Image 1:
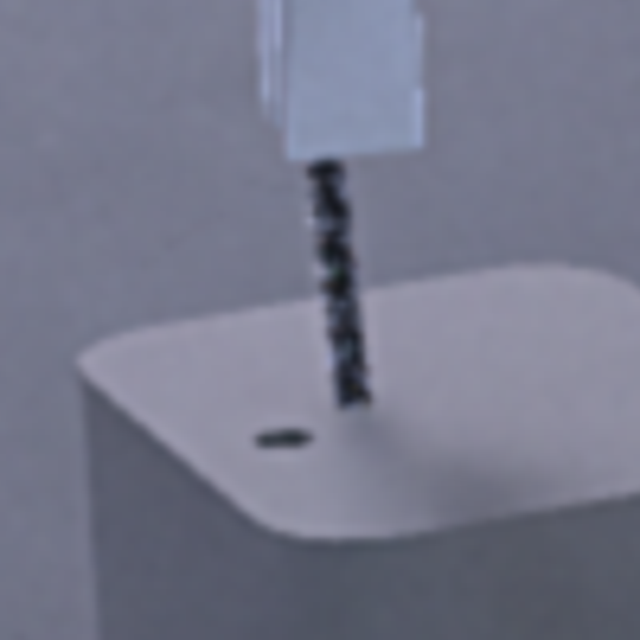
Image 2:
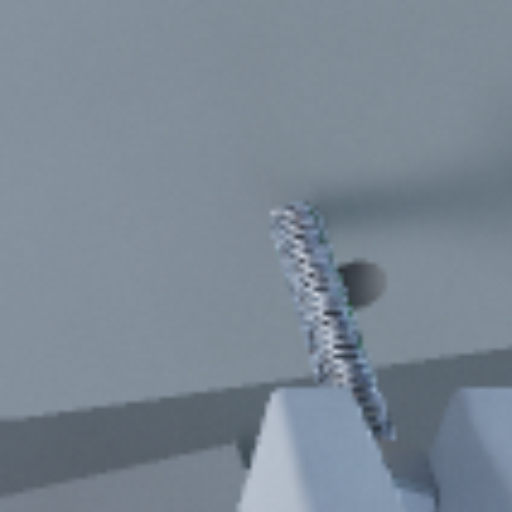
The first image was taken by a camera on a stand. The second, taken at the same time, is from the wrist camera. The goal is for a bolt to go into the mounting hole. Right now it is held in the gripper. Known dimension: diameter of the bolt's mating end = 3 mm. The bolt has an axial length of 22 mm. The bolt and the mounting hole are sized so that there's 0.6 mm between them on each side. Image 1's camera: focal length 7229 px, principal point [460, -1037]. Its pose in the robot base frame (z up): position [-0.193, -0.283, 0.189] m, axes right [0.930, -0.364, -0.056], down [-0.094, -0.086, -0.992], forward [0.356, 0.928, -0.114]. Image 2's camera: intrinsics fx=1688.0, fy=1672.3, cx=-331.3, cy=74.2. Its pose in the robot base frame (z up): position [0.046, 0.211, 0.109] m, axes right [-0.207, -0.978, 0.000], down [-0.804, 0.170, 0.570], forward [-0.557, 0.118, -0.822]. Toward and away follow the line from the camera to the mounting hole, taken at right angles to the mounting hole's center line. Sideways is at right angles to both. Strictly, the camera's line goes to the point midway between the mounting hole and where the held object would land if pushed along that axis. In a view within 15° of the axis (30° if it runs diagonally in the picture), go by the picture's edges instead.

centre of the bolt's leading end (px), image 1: [354, 405]
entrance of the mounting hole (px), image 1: [283, 439]
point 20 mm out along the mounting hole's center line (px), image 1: [267, 162]
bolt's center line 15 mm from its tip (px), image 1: [329, 197]
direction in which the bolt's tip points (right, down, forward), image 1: [0.12, 0.99, 0.05]
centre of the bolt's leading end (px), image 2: [293, 218]
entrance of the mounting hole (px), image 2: [353, 286]
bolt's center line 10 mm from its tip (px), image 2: [332, 337]
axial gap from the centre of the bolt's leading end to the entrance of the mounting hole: 0.3 mm
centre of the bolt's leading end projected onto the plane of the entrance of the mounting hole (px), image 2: [292, 216]
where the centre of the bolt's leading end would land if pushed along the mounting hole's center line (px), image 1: [354, 409]
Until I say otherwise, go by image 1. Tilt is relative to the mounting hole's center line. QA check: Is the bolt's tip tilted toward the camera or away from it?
The tip is tilted 4° toward the camera.
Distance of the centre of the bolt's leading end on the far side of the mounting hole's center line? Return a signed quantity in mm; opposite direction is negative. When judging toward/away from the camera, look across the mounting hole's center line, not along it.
5.7
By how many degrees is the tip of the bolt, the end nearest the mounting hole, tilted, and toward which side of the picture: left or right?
3° to the right
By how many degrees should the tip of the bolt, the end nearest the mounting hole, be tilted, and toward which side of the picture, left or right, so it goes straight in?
3° to the left
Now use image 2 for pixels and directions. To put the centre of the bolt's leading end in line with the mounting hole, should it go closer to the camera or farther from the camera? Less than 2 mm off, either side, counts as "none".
farther
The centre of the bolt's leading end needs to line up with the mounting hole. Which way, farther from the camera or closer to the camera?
farther
